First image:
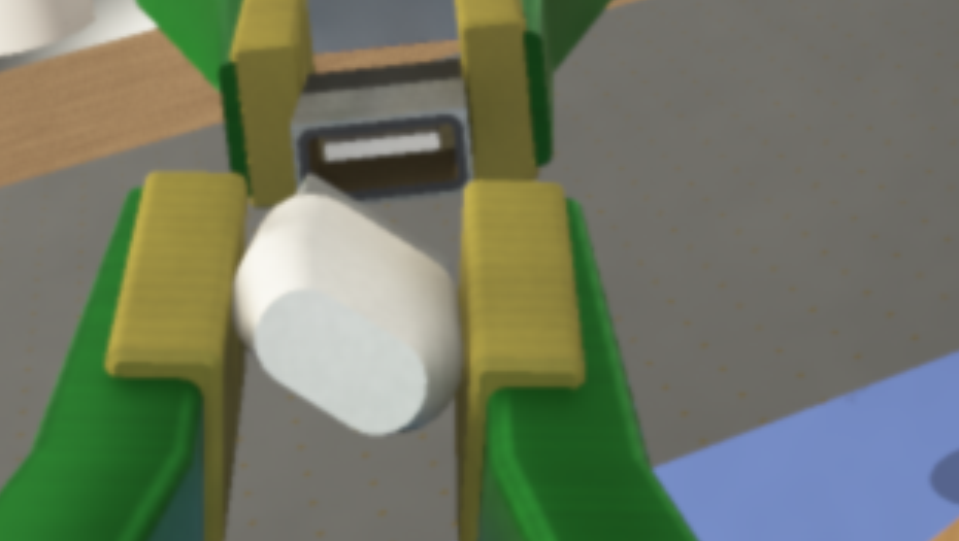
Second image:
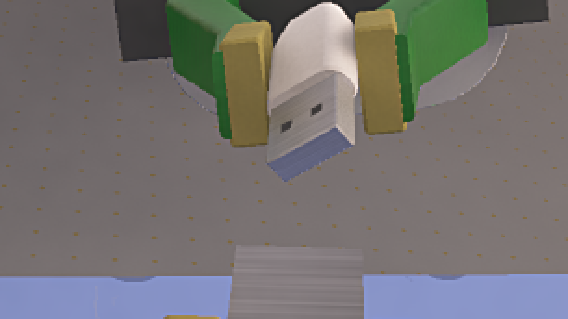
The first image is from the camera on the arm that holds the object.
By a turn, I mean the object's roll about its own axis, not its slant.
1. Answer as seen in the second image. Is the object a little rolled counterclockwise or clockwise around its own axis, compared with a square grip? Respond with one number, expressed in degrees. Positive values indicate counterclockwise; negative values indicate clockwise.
30
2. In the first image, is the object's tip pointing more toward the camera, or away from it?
Away
